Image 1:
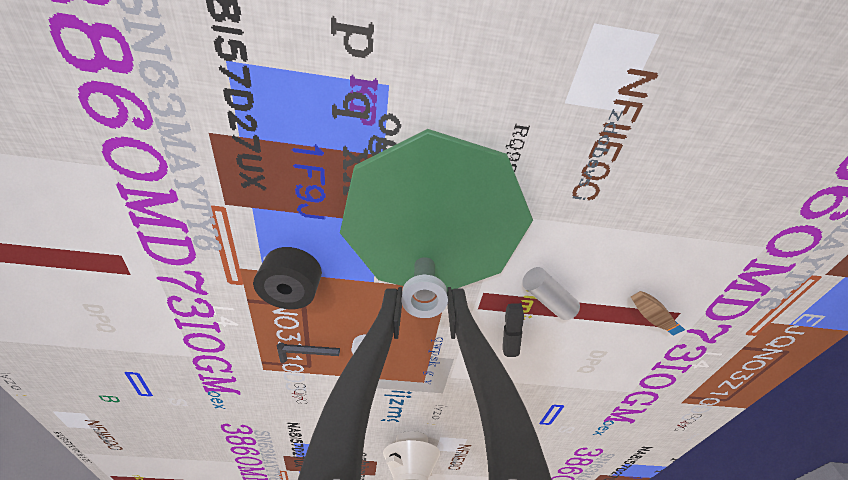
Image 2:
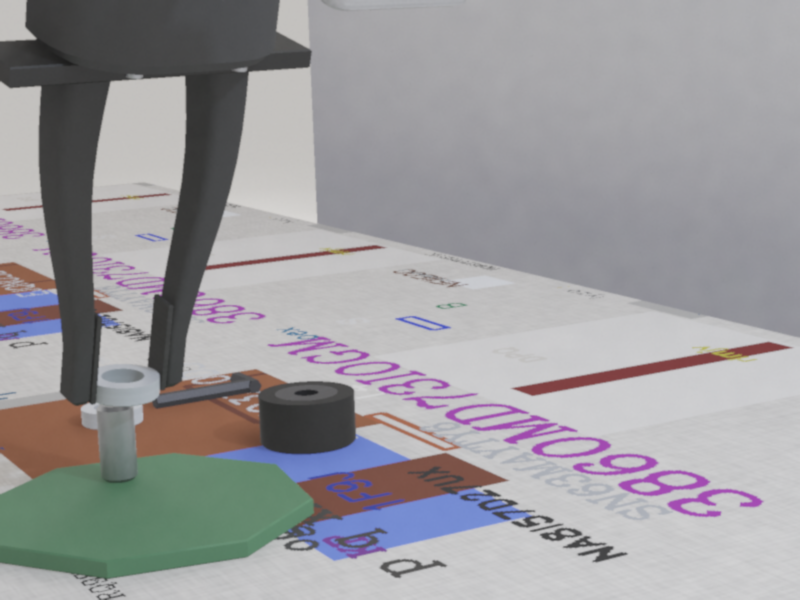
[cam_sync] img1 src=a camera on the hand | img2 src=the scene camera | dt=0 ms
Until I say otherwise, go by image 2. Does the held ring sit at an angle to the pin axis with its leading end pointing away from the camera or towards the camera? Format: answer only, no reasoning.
Away
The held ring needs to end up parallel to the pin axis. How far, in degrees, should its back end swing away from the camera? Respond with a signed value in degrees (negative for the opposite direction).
7
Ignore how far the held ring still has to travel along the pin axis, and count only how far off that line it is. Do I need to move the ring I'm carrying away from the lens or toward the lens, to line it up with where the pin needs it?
I need to move it away from the lens.
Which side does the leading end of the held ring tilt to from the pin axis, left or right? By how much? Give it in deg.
Left, 4°
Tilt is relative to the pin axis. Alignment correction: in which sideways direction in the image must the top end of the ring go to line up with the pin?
Left
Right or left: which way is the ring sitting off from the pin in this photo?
right
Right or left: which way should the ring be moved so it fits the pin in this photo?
left
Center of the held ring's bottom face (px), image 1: (424, 292)
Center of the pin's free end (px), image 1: (424, 295)
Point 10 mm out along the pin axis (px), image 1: (424, 309)
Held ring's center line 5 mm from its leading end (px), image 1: (424, 299)
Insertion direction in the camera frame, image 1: [0.00, -0.61, 0.79]
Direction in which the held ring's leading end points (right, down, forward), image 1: [0.01, -0.50, 0.87]
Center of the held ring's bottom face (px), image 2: (122, 394)
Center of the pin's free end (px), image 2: (114, 403)
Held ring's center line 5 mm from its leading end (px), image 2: (122, 379)
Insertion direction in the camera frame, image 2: [0.03, 0.98, 0.19]
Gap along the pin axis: 4.3 mm
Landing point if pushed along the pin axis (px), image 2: (123, 407)
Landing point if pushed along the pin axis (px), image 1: (424, 286)
